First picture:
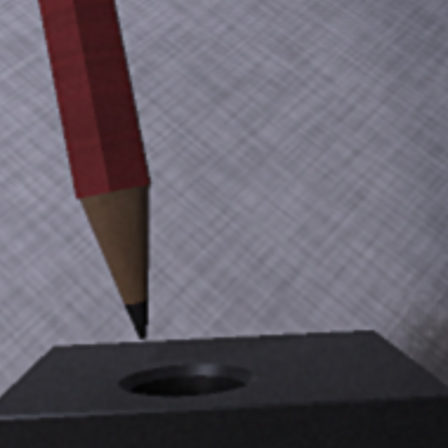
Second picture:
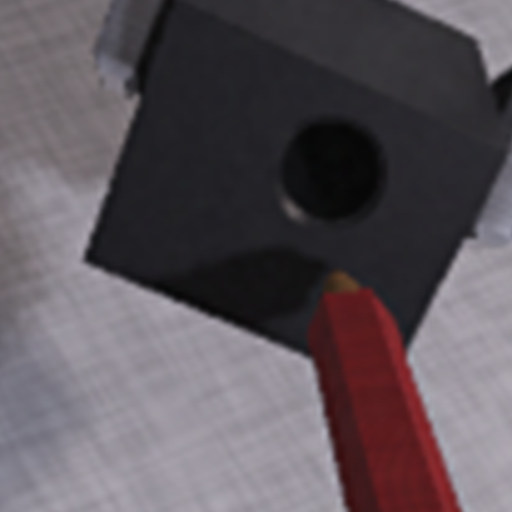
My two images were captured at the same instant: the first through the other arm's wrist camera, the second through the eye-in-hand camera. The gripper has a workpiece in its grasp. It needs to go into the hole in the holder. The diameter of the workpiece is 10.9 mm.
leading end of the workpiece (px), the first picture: [143, 338]
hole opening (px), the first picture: [187, 379]
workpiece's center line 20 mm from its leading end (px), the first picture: [113, 183]
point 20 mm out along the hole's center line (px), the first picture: [177, 200]
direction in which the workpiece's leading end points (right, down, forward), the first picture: [0.20, 0.98, -0.08]
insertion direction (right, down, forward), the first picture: [0.06, 0.99, -0.10]
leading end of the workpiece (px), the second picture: [333, 270]
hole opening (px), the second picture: [329, 173]
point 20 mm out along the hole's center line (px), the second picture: [322, 220]
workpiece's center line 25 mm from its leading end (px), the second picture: [355, 347]
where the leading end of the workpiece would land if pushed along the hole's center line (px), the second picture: [334, 263]
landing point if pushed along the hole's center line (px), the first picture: [144, 361]

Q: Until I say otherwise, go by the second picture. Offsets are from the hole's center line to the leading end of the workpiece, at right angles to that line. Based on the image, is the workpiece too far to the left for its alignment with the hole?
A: No

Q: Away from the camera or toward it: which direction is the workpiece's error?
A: Away from the camera.

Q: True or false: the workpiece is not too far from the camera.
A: False

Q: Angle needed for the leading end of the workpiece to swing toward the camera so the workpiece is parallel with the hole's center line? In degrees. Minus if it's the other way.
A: -1

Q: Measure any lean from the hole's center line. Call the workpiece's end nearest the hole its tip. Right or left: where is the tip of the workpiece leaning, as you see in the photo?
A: left

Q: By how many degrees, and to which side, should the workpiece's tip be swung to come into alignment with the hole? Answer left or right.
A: 8 degrees, right

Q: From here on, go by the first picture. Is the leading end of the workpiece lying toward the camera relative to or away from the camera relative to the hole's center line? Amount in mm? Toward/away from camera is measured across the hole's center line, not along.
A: away, 11 mm

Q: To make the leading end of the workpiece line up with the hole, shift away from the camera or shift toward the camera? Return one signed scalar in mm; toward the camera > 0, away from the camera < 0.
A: +11
